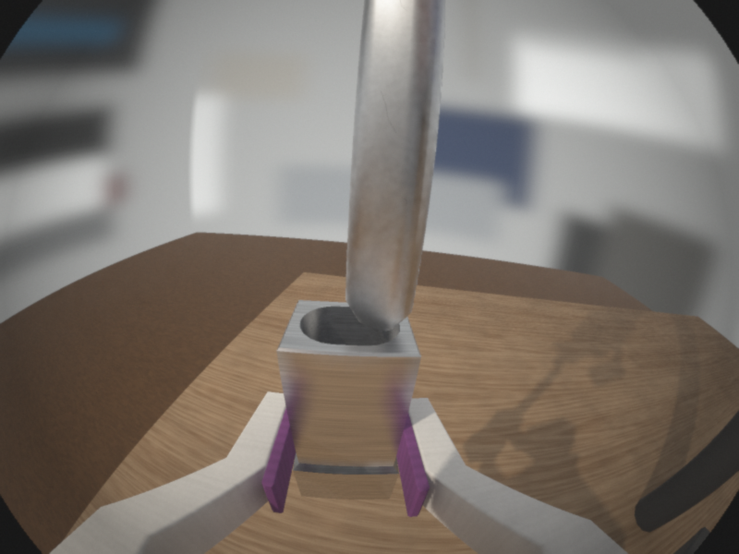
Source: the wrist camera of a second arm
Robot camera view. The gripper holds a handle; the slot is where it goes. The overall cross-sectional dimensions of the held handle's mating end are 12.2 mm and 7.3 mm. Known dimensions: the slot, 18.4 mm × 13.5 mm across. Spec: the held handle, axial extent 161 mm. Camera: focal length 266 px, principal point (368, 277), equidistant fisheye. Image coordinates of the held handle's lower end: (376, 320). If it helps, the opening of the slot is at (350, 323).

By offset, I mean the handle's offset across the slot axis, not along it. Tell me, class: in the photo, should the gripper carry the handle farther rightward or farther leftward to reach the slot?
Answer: It should carry it farther leftward.
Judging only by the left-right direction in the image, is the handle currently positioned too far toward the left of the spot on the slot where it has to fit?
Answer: No
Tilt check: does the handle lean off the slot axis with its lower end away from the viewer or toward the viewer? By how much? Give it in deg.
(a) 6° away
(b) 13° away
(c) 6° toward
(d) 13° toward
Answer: a
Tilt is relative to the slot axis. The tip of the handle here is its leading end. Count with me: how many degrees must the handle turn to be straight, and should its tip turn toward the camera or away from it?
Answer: 6 degrees, toward the camera.
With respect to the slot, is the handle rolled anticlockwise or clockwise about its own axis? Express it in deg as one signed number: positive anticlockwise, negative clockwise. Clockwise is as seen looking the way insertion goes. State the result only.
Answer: -28
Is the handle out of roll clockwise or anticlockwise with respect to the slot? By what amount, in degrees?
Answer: Clockwise, 28°
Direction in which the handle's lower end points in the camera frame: [-0.07, 0.89, 0.45]
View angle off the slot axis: 59°
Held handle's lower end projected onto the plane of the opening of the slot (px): (376, 324)
